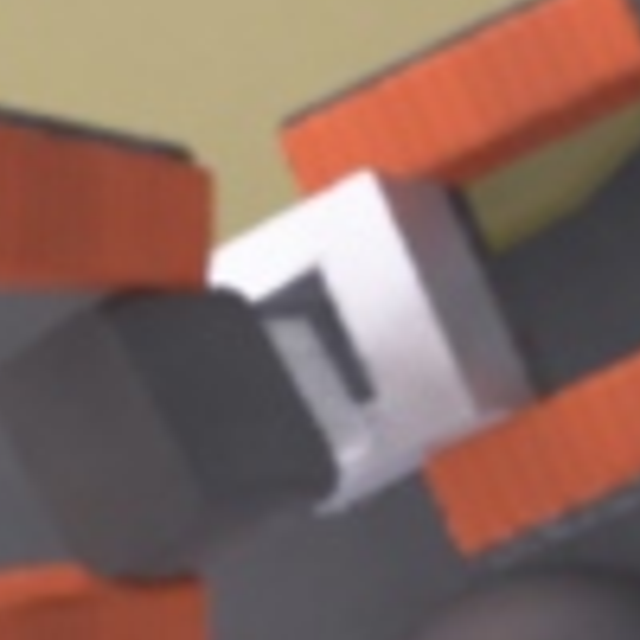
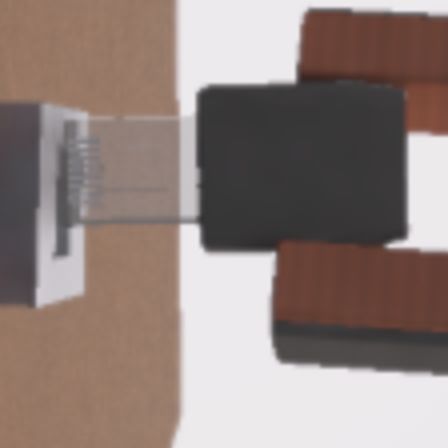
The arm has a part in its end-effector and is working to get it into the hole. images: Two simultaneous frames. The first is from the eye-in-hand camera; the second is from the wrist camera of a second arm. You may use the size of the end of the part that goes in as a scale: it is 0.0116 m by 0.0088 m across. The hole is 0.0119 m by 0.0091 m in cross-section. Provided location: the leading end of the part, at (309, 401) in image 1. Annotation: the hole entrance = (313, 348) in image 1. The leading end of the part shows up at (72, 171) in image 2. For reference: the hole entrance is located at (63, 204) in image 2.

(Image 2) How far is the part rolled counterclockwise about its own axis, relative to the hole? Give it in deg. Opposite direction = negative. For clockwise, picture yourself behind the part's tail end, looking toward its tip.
+5

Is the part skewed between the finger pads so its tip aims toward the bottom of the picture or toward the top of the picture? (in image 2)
down
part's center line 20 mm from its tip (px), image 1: (203, 422)
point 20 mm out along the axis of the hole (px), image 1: (203, 351)
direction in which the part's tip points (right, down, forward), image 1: [0.30, -0.10, 0.95]
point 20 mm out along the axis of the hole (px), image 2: (242, 209)
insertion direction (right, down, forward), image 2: [-0.98, -0.03, 0.17]
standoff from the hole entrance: 0.4 mm
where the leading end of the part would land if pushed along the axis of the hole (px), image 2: (68, 170)
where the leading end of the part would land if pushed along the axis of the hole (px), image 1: (311, 400)
